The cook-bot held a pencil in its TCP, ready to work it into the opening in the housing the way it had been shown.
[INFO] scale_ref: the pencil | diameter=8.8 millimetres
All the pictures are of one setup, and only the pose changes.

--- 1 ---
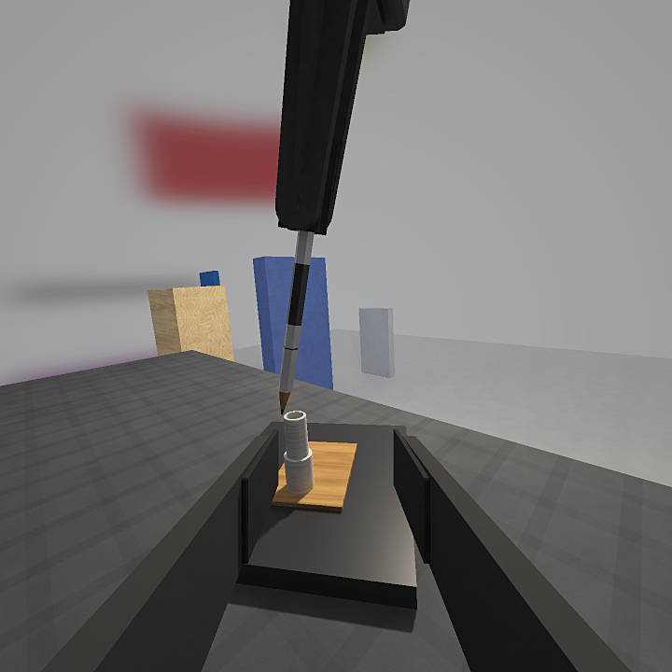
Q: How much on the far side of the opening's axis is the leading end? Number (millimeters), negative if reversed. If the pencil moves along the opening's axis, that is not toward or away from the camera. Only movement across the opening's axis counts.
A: -6.5

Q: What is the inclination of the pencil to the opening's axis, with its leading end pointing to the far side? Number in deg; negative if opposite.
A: +7
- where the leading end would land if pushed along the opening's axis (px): (282, 421)
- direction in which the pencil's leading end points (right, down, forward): [-0.16, 0.96, 0.25]

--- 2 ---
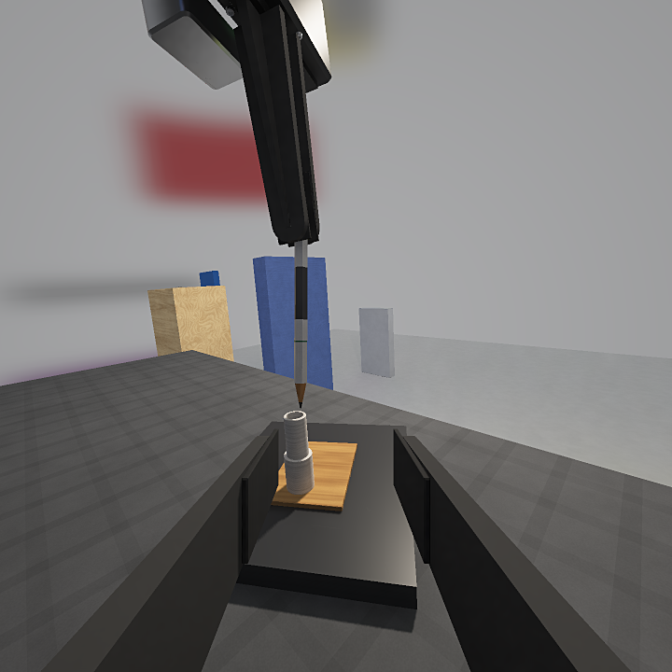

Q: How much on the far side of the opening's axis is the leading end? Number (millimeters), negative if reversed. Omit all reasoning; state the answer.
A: +2.9

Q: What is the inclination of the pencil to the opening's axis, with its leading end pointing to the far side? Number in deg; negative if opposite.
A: -9
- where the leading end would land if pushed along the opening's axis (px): (300, 412)
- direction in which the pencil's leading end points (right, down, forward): [0.00, 1.00, 0.00]

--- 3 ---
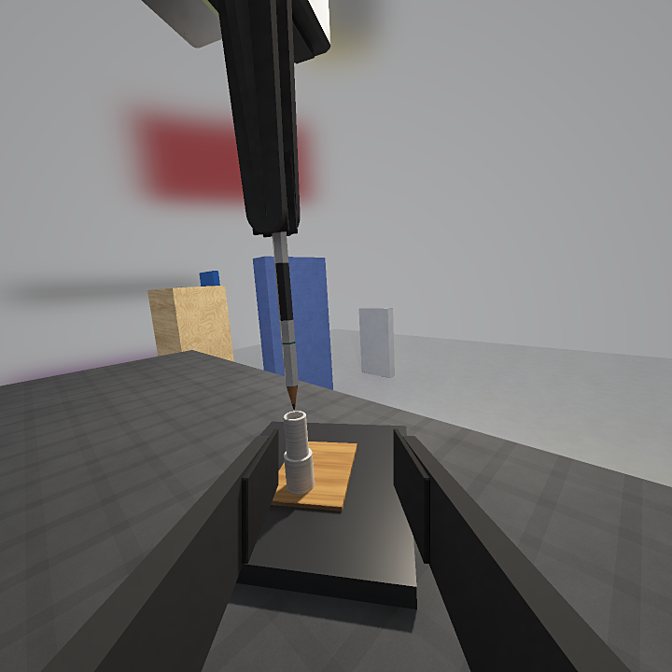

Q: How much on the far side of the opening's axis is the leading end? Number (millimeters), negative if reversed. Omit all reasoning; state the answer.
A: 0.0

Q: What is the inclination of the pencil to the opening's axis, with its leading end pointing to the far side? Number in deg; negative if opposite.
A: 0
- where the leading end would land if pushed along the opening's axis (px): (294, 415)
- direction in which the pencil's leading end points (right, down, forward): [0.06, 0.98, 0.17]

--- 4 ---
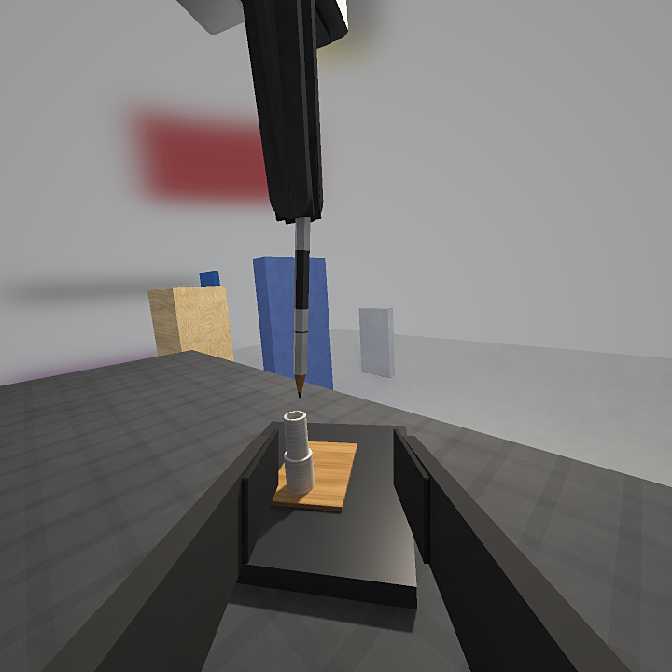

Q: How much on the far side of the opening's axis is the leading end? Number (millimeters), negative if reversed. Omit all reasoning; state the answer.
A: +1.5

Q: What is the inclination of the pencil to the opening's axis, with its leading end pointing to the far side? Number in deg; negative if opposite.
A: +4
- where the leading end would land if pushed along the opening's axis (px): (300, 413)
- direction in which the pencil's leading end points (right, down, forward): [-0.04, 0.98, 0.22]

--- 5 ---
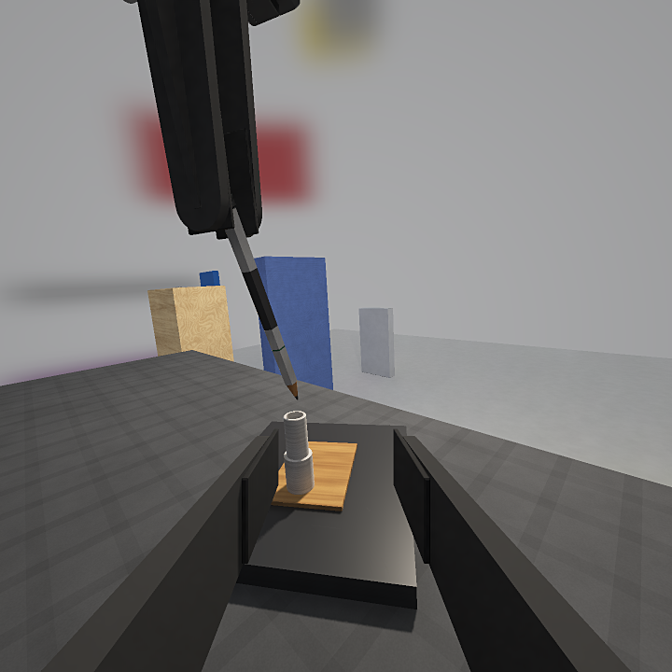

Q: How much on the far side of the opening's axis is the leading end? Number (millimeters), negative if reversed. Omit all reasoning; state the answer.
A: +4.1

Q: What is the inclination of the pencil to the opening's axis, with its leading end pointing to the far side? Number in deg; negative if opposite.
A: +23
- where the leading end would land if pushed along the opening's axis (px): (298, 412)
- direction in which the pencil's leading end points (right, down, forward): [0.19, 0.81, 0.55]

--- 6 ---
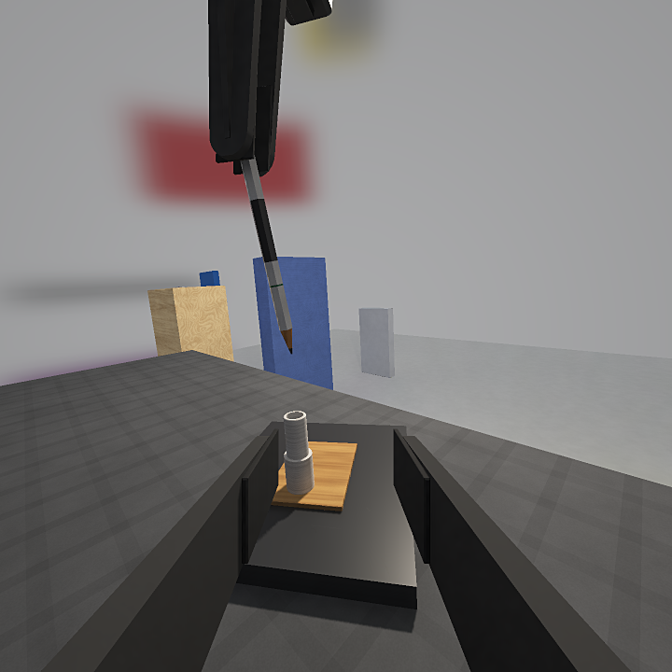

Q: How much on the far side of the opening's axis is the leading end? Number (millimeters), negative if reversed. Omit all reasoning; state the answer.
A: +3.5

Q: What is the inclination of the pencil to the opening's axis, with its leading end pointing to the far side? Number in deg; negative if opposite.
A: +4
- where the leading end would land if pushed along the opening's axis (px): (296, 412)
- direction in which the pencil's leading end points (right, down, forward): [0.18, 0.95, 0.25]

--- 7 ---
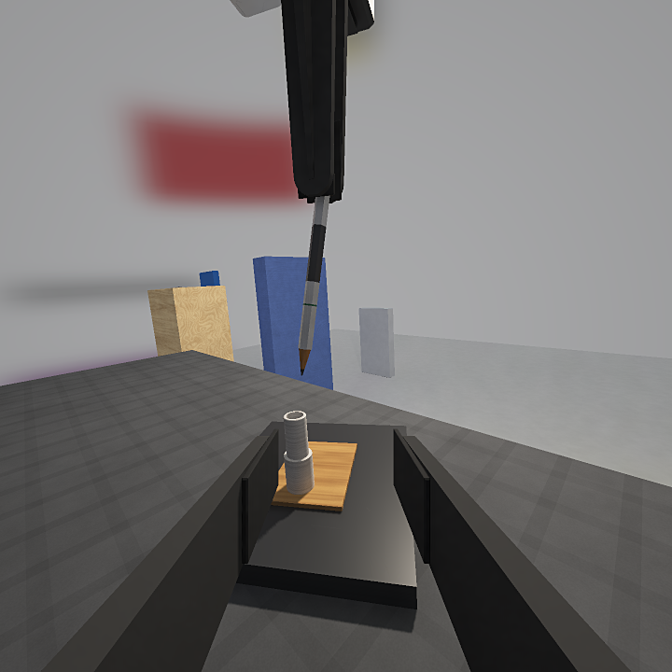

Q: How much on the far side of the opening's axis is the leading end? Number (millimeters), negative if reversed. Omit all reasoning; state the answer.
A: -3.4

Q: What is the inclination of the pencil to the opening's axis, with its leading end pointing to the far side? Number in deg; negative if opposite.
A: -5
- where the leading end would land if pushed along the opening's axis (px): (305, 416)
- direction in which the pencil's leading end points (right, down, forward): [-0.12, 0.99, 0.05]
